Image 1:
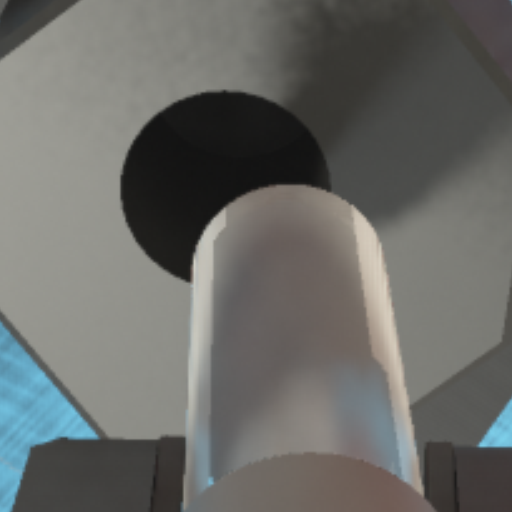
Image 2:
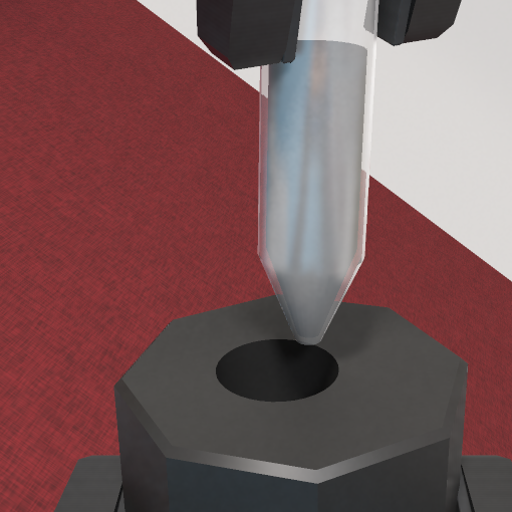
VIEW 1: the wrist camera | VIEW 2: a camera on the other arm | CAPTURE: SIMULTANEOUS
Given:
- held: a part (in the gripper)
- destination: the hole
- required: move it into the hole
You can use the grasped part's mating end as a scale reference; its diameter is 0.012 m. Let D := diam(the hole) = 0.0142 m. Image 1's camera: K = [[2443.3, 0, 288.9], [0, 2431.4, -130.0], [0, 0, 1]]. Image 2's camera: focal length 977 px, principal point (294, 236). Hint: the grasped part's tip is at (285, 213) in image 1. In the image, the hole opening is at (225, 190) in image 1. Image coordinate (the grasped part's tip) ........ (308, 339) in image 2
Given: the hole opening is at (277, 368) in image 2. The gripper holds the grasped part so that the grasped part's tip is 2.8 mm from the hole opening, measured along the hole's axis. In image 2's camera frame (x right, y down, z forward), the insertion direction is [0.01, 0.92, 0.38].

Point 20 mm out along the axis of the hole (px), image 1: (211, 308)
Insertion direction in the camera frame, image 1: [0.02, -0.22, 0.98]
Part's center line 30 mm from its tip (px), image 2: (316, 82)
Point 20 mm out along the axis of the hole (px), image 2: (274, 206)
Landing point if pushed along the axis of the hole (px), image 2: (308, 360)
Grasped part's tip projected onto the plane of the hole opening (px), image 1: (285, 198)
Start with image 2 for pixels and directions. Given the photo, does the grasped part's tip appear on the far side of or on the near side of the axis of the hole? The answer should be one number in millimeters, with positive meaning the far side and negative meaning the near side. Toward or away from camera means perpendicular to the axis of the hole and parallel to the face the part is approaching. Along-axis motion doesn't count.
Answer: 1.9
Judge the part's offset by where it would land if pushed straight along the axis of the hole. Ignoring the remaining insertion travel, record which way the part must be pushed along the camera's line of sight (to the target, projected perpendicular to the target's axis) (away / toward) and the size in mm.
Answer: Toward, 1.9 mm
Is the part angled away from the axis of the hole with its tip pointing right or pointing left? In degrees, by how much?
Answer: Left, 2°
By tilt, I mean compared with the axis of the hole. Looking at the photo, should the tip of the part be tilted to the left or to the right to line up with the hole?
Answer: To the right.
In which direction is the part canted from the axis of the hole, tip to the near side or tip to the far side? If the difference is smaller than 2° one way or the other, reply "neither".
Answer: neither
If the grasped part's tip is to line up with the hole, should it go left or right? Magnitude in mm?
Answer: Left, 3.6 mm
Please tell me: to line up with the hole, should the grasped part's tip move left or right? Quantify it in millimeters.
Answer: Left, 3.6 mm
